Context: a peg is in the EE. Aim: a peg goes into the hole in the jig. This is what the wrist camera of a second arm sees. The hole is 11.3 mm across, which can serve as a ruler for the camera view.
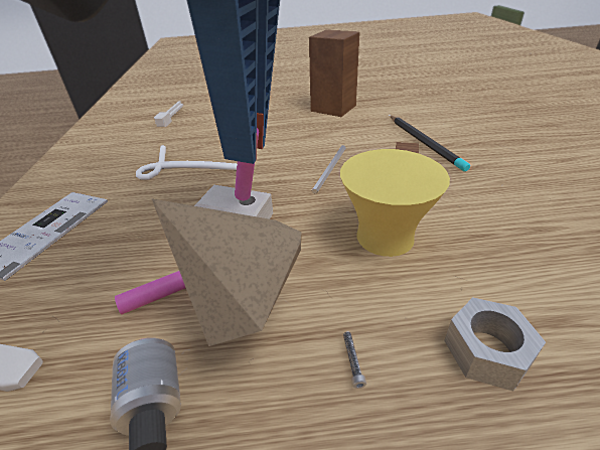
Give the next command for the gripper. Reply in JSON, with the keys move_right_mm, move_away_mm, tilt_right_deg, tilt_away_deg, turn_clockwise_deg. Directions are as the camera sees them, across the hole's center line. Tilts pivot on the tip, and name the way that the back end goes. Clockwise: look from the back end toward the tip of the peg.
{"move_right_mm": 2.5, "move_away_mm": -2.1, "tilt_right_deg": -10, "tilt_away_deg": 16, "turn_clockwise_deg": 0}
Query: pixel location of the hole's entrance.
(247, 200)
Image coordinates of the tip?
(242, 194)
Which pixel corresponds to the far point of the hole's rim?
(246, 195)
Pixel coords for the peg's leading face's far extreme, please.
(241, 188)
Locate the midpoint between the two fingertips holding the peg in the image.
(245, 152)
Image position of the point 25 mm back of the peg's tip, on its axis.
(245, 168)
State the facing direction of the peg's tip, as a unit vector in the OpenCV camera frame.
[-0.17, 0.63, 0.75]
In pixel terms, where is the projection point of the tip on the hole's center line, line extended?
(246, 195)
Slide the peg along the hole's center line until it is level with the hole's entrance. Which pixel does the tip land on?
(243, 199)
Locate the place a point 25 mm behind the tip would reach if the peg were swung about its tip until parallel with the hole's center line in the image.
(237, 162)
